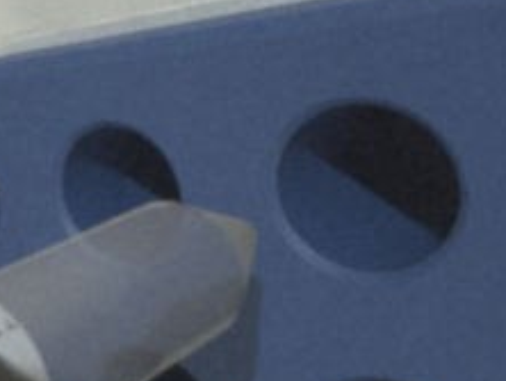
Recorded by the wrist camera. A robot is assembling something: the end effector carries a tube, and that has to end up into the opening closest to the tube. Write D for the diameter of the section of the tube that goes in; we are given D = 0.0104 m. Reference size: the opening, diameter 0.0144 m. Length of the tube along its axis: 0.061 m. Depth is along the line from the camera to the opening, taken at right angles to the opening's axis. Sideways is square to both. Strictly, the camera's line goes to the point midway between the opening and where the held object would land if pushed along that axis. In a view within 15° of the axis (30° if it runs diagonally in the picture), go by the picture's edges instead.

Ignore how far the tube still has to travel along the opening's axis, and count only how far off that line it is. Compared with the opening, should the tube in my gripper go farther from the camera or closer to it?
It should go closer to the camera.
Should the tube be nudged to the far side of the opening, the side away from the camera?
No
